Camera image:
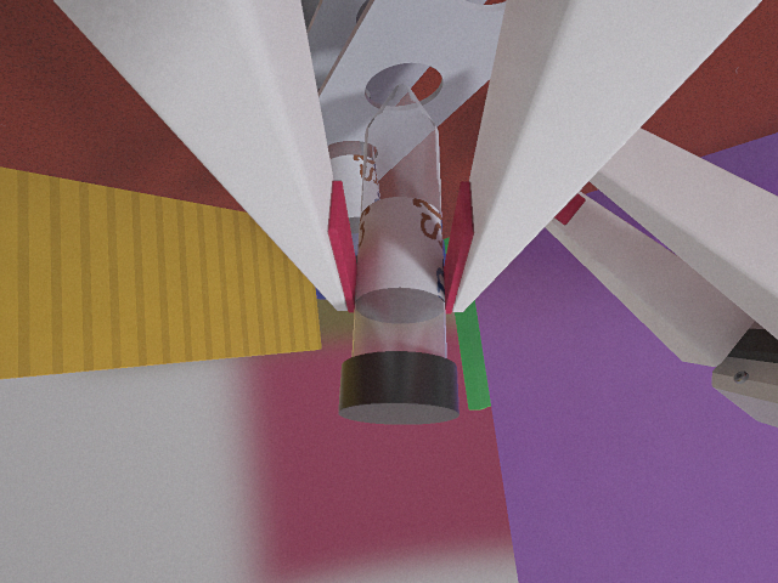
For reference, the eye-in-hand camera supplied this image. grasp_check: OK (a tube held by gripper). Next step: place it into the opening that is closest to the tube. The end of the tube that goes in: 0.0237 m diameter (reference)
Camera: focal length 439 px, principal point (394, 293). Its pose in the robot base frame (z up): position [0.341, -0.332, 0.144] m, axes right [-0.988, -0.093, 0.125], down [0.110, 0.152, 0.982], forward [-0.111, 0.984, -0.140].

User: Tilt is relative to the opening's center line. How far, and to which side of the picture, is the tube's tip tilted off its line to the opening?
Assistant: 6° to the right
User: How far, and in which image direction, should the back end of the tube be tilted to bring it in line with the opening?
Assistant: 6° to the right
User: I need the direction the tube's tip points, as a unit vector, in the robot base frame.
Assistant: [-0.16, 0.28, -0.95]
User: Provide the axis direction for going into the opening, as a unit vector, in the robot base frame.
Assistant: [0.00, 0.00, -1.00]
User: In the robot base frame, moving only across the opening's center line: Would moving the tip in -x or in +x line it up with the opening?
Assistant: -x
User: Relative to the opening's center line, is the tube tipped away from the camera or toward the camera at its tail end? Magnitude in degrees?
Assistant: toward, 18 degrees
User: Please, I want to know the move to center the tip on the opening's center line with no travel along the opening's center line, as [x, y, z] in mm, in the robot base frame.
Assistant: [-0.8, 0.5, 0.0]
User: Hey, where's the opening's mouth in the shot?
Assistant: (403, 89)
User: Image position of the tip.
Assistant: (402, 91)
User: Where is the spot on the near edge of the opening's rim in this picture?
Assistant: (400, 63)
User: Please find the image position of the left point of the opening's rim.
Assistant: (365, 96)
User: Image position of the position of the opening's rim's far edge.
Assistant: (406, 110)
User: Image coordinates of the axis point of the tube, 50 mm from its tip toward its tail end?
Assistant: (400, 212)
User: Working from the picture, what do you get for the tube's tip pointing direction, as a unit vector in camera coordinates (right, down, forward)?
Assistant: [0.02, -0.90, 0.43]
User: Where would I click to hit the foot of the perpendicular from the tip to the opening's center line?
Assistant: (404, 92)
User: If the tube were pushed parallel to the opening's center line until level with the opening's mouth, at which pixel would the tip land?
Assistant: (401, 88)
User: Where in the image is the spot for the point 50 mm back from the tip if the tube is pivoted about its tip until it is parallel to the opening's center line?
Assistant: (421, 232)
